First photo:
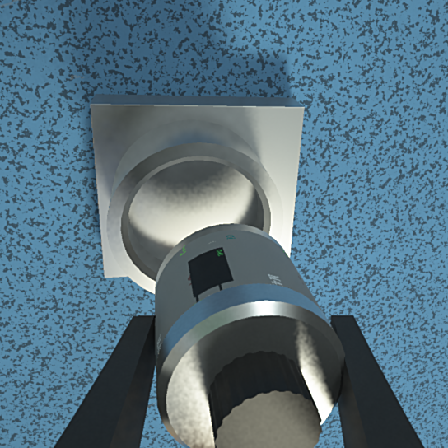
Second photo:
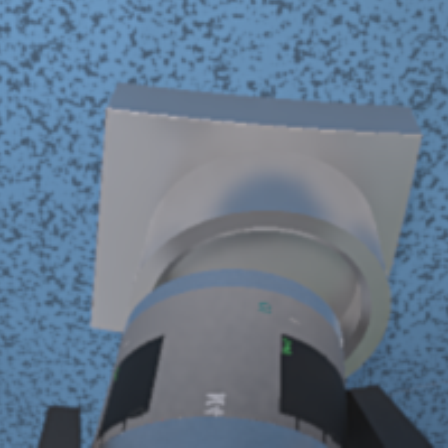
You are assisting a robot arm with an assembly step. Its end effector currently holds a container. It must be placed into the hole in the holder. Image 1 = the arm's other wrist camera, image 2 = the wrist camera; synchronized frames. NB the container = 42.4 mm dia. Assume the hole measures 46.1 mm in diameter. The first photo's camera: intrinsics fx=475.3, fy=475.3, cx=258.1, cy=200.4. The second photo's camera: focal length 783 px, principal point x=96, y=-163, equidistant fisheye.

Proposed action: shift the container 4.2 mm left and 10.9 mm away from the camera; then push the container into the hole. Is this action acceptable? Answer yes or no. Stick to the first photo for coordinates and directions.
No. That move goes the wrong way. Tilt the container's rear end 4° away from the camera, pivoting on its leading end. Move the container 4.2 mm left and 10.9 mm towards the camera. Then push it straight in.
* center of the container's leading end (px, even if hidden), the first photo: x=225, y=285
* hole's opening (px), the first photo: x=198, y=227
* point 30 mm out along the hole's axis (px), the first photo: x=208, y=275
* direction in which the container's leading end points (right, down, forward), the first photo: [-0.21, -0.33, 0.92]
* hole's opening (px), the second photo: x=259, y=317
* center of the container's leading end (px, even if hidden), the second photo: x=232, y=340
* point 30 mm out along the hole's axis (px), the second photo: x=256, y=408
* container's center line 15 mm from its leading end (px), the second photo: x=227, y=395
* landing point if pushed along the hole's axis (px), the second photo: x=237, y=281
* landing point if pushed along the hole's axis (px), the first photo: x=216, y=251
